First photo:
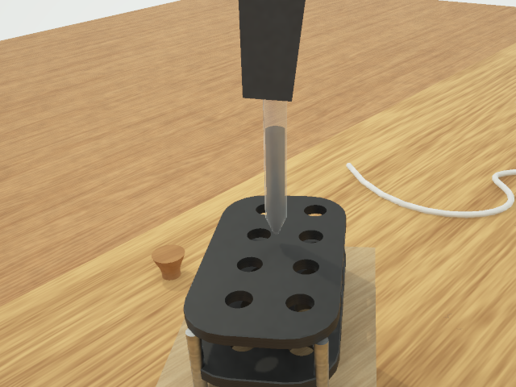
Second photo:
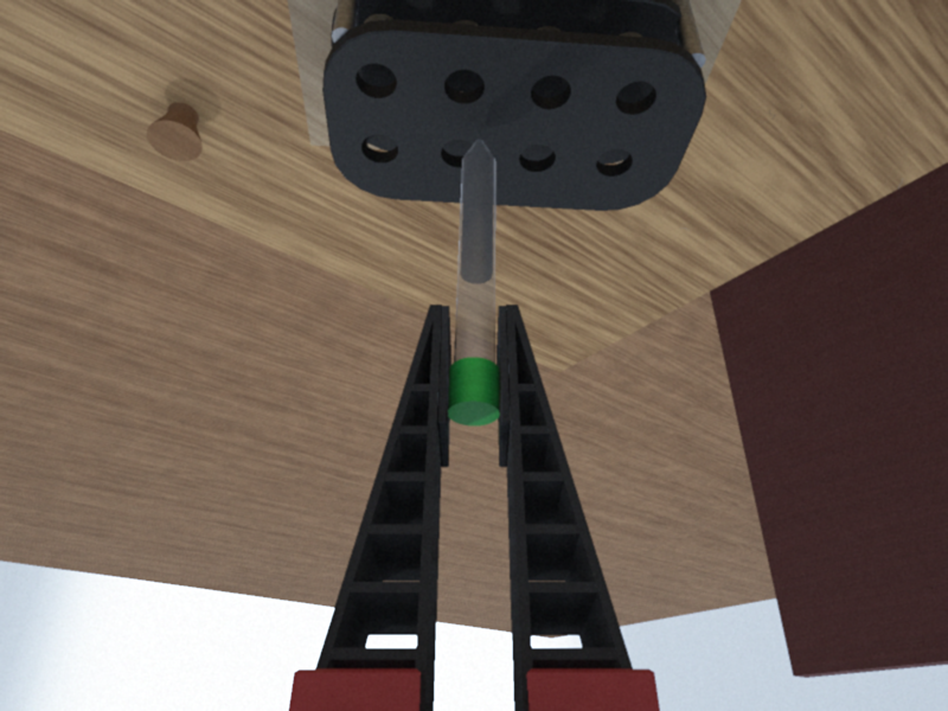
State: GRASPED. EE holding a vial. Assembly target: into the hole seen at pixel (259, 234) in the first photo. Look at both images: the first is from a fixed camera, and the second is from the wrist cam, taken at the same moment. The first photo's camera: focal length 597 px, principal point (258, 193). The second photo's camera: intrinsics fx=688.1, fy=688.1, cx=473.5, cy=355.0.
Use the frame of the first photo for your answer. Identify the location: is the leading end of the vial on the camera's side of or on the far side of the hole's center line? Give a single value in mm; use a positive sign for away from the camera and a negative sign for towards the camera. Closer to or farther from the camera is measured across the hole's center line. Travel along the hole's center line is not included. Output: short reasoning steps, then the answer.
The first photo: leading end at (276, 233), hole at (259, 234)
The second photo: leading end at (479, 142), hole at (459, 153)
Let g be the gap along the axis, d the offset away from the first photo's camera, and s the offset to the right in the first photo
s ≈ 6.9 mm
In the first photo it looks 0.1 mm out along the axis: 0.85 g + 0.52 d - 0.01 s = 0.1
In the second photo it looks 5.1 mm across the axis (right is positive): -0.99 d - 0.14 s = 5.1
Solving: g = 3.9 mm, d = -6.1 mm
Final answer: -6.1
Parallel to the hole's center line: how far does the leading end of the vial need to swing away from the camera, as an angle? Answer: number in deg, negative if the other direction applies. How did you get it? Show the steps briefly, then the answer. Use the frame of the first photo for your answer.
If it were straight, the vial would be seen about 58° from end-on
It's seen about 59° from end-on
Its tail end leans 59 - 58 = 1° away from the camera, so its leading end points towards the camera
Final answer: 1
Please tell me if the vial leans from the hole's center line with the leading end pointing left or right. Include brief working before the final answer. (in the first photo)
Leading end at (276, 233)
50 mm back along its center line: (274, 111)
If it were straight, that would be at (269, 112)
The difference has a component of 5.6 px right
At about 2.83 px/mm, that's 5.6 / 2.83 = 2.0 mm
Its tail end leans asin(2.0 / 50) = 2° that way, so its leading end points left
Final answer: left
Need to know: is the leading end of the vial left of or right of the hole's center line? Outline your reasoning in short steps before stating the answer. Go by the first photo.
Leading end at (276, 233), hole at (259, 234)
Gap along the axis ≈ 4.0 mm
Pushed straight in, it lands at (276, 241)
Its miss has a component of 17.2 px right
Scale that way ≈ 2.5 px/mm
Offset = 17.2 / 2.5 = 6.9 mm
Final answer: right
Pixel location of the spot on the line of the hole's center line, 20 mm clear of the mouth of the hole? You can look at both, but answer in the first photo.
(255, 190)
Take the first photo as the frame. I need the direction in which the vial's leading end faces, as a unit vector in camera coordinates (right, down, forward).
[0.02, 0.89, 0.45]
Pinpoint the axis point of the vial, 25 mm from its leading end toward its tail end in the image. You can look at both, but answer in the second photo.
(477, 213)
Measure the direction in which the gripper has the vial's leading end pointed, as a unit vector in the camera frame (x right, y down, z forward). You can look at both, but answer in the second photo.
[0.02, -0.84, 0.55]
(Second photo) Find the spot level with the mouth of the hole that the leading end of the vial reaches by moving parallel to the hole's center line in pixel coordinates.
(479, 131)
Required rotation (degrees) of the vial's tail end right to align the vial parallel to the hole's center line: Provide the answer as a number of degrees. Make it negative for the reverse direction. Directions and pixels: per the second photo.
1
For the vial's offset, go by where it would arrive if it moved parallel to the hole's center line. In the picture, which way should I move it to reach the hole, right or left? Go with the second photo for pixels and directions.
left
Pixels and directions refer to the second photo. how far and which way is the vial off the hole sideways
5.2 mm right
